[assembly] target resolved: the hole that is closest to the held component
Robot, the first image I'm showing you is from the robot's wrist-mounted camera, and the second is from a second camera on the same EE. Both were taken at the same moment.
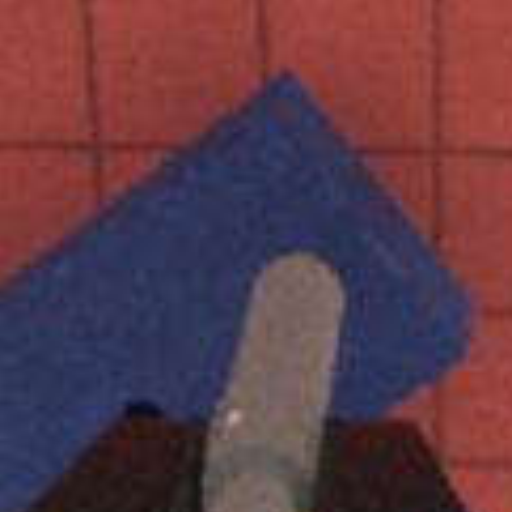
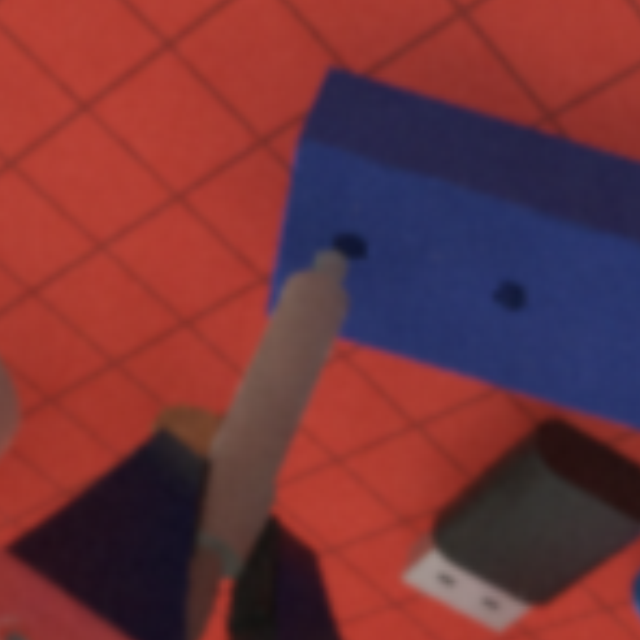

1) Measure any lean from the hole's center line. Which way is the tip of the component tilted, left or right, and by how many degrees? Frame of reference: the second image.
Right, 2 degrees
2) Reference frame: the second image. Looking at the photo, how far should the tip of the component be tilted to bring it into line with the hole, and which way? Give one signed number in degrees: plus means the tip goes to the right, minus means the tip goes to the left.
-2°
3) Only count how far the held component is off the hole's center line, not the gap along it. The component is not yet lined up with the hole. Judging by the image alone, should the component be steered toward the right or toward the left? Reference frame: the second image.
Toward the right
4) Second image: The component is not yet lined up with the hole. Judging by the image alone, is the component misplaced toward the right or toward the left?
Toward the left
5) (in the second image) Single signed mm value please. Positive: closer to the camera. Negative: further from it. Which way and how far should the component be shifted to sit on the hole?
2.7
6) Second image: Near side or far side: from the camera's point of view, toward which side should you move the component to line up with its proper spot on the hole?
Near side
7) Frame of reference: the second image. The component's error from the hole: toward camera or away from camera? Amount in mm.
Away from camera, 2.7 mm.
